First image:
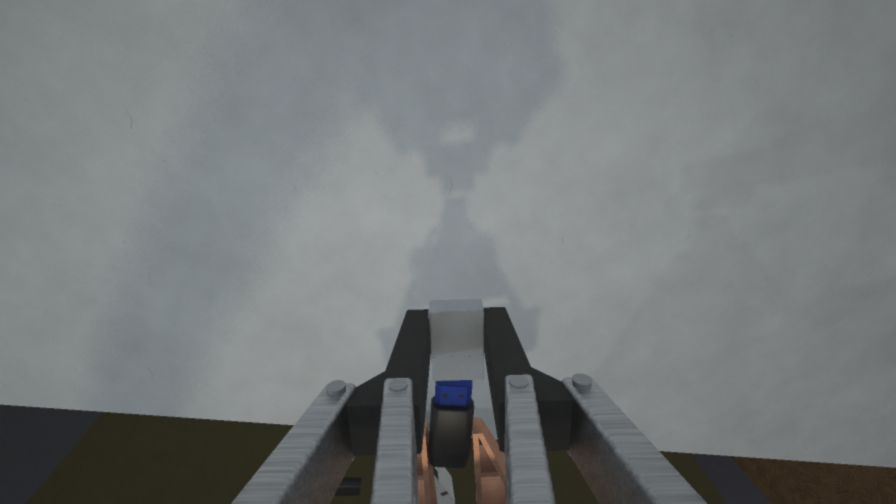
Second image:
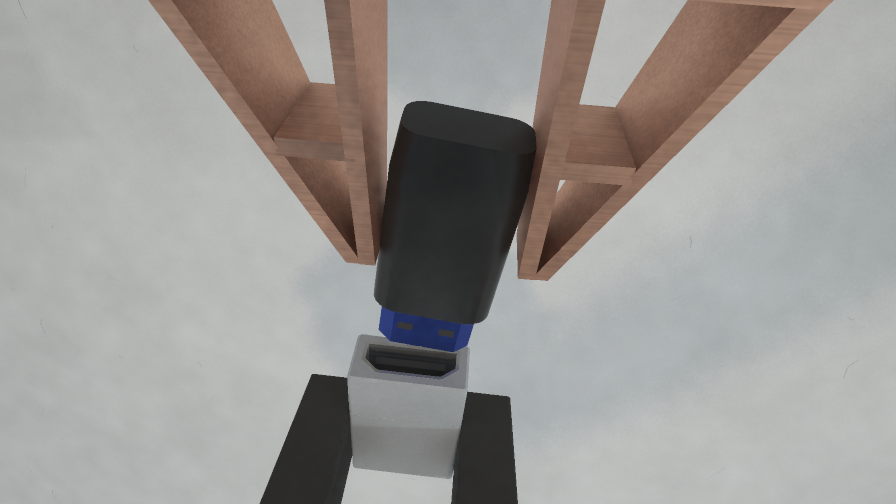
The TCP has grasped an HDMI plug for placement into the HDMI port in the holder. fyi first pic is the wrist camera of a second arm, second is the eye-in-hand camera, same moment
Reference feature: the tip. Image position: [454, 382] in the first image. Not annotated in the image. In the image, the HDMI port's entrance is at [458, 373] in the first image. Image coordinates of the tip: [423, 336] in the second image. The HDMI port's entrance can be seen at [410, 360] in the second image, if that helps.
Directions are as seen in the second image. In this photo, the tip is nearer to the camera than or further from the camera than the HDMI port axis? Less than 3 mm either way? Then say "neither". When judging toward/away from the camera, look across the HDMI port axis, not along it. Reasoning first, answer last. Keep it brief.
The second image: tip at [423, 336], HDMI port at [410, 360]
The first image: tip at [454, 382], HDMI port at [458, 373]
Let g be the gap along the axis, d the offset away from the second image's camera, and s the offset to the right in the second image
s ≈ 1.7 mm
In the second image it looks 3.8 mm out along the axis: 0.62 g + 0.79 d - 0.01 s = 3.8
In the first image it looks 3.2 mm out along the axis: 0.82 g - 0.57 d - 0.04 s = 3.2
Solving: g = 4.8 mm, d = 1.1 mm
Answer: neither
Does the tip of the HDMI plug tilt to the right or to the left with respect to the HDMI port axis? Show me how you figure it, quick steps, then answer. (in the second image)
Tip at [423, 336]
30 mm back along its center line: [459, 175]
If it were straight, that would be at [436, 172]
The difference has a component of 23.1 px to the right
At about 8.32 px/mm, that's 23.1 / 8.32 = 2.8 mm
Its rear end leans asin(2.8 / 30) = 5° that way, so its tip points to the left
Answer: left
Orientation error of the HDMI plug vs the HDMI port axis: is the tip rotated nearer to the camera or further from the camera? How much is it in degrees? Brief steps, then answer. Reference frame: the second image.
If it were straight, the HDMI plug would be seen about 41° from end-on
It's seen about 41° from end-on
Its rear end leans 41 - 41 = 0°
Answer: 0 degrees
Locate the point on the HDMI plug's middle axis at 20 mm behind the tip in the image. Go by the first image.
[450, 425]
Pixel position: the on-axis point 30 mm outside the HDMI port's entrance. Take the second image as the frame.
[419, 208]
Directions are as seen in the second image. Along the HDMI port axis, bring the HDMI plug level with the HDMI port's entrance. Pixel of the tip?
[421, 355]
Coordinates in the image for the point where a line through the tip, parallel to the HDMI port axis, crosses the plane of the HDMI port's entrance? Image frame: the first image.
[453, 371]
